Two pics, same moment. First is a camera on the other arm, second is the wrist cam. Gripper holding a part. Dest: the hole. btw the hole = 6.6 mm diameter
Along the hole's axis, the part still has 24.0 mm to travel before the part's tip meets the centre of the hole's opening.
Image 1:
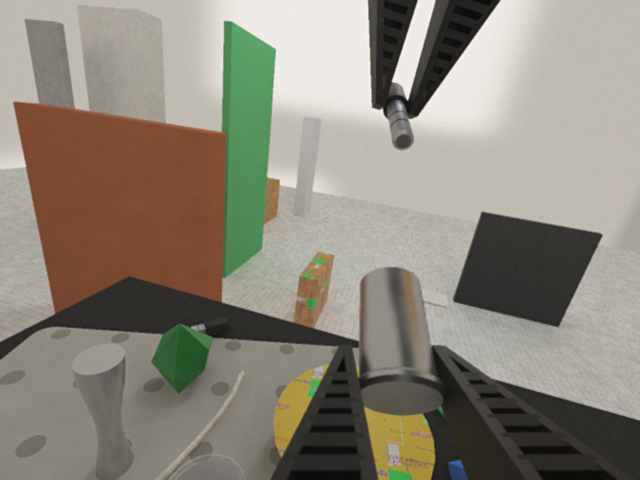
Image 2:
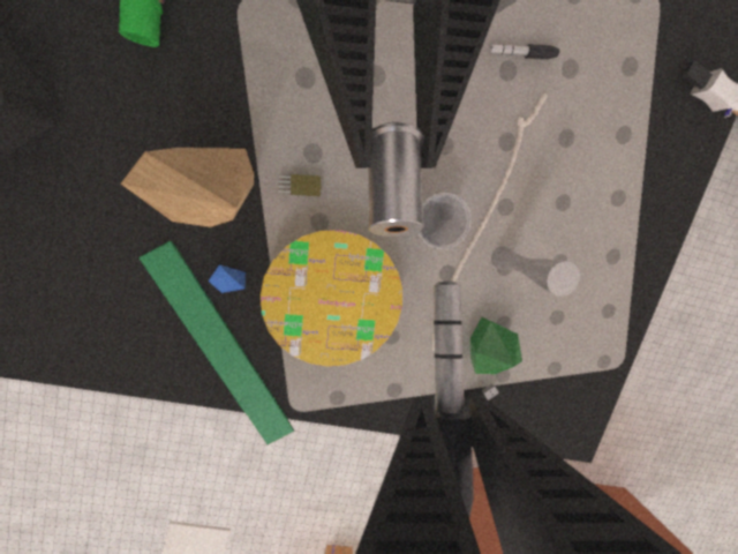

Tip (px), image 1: (403, 141)
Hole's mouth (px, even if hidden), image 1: (389, 286)
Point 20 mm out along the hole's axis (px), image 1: (385, 243)
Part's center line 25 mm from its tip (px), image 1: (396, 112)
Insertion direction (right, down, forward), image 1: [-0.10, 0.67, -0.73]
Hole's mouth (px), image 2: (396, 229)
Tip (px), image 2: (446, 282)
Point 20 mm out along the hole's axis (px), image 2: (398, 286)
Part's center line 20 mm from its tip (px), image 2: (448, 368)
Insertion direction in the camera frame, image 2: [-0.02, -0.99, 0.16]
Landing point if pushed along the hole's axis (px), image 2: (441, 186)
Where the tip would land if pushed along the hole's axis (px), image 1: (413, 186)

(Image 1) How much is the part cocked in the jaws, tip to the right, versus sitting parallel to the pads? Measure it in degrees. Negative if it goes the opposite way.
0.0

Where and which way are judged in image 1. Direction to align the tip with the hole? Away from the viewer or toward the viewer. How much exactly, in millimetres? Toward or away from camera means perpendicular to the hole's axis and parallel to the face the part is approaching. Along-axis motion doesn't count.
36 mm away

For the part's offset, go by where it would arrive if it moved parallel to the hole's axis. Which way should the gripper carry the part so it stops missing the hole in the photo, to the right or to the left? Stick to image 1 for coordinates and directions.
It should carry it to the left.

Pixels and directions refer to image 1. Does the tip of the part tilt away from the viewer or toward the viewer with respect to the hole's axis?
Toward

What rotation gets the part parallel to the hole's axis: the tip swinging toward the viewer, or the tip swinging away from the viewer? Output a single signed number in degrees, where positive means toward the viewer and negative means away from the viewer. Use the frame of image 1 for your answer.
-2.3

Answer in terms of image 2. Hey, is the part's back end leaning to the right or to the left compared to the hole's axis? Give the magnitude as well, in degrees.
1.5° left
